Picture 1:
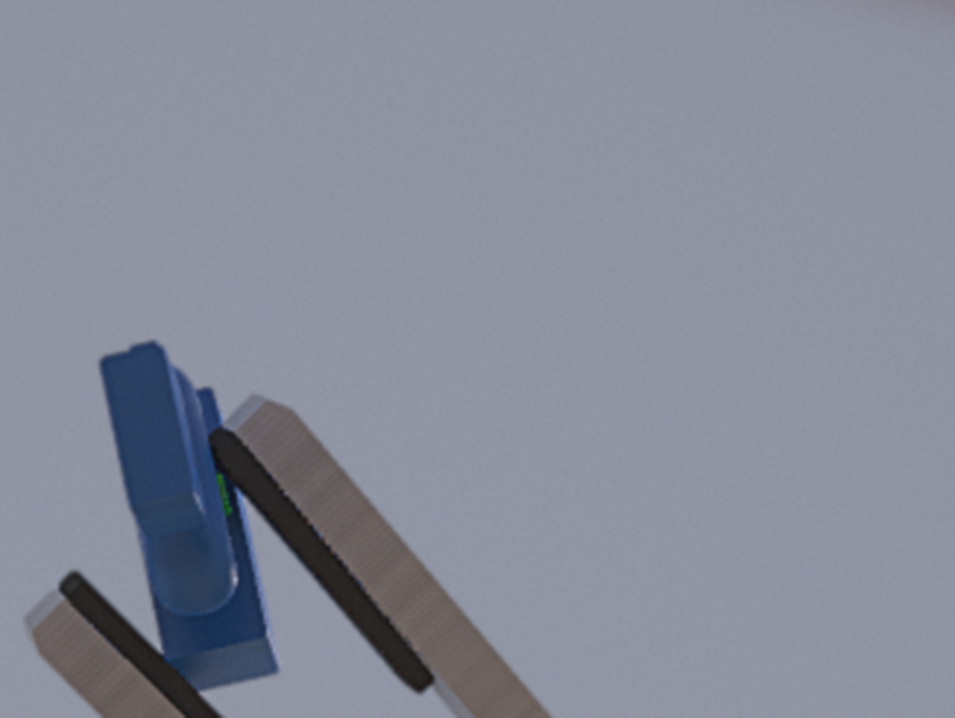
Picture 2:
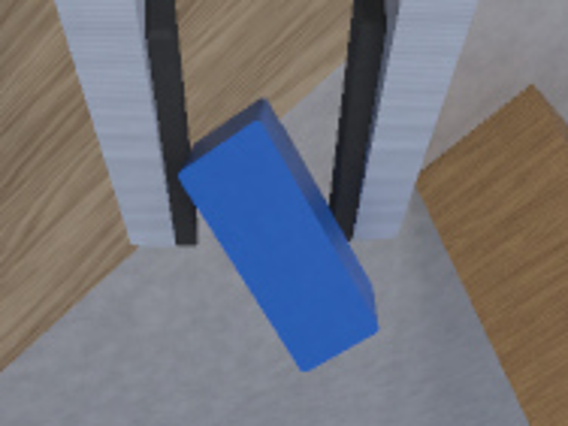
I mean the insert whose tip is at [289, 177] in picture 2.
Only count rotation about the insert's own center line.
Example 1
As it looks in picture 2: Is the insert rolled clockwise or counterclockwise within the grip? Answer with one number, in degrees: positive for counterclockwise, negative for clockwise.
31.0
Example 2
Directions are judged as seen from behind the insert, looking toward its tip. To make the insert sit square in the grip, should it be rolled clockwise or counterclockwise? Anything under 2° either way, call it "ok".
clockwise
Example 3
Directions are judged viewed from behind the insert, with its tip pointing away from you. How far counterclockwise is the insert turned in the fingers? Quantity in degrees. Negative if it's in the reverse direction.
31.0
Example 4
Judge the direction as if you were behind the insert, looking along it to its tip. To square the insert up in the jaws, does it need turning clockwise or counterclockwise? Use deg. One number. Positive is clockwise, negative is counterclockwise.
31.0
